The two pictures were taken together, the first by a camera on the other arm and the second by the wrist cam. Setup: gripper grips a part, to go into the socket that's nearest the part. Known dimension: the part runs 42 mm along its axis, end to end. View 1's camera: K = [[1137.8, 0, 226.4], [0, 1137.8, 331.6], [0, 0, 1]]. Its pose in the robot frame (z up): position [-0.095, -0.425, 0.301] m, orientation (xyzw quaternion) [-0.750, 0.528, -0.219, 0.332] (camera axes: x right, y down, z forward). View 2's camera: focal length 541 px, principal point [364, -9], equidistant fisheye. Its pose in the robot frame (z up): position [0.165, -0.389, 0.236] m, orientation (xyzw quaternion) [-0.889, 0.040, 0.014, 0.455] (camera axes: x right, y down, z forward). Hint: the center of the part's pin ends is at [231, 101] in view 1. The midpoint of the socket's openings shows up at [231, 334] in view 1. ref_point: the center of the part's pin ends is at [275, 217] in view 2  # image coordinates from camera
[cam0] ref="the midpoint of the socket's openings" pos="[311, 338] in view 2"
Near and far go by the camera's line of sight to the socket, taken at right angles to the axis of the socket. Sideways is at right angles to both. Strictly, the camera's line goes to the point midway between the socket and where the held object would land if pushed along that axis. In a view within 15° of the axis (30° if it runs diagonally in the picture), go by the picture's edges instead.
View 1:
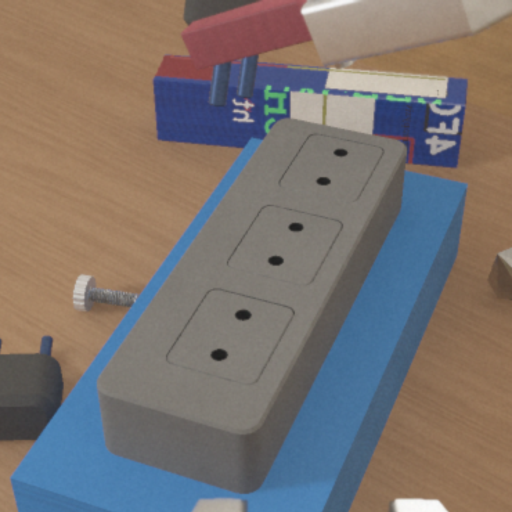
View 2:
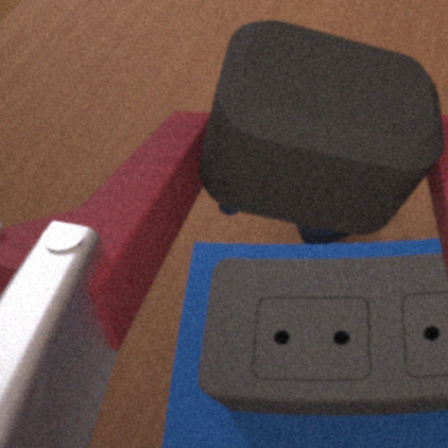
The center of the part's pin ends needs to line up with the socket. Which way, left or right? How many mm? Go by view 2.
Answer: 3.8 mm left
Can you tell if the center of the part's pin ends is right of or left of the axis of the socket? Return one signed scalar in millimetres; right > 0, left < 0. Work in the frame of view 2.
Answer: 3.8
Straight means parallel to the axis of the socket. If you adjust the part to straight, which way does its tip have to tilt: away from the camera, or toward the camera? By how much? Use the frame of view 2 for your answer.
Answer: Toward the camera, 11 degrees
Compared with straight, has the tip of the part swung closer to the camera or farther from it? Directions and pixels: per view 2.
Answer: farther
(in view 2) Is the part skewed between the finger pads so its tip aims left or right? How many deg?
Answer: 20 degrees left
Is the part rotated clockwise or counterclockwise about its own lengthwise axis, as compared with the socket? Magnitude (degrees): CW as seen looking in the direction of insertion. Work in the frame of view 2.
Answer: 1 degree clockwise
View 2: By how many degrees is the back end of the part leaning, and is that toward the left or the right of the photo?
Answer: 21°, toward the right.
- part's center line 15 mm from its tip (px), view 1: [239, 42]
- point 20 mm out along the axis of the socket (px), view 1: [230, 284]
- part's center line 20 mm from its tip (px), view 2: [301, 164]
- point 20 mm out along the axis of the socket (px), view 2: [301, 318]
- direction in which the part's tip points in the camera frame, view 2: [-0.34, 0.76, 0.56]
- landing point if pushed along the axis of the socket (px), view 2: [324, 337]
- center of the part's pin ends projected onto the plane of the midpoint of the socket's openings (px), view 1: [236, 325]
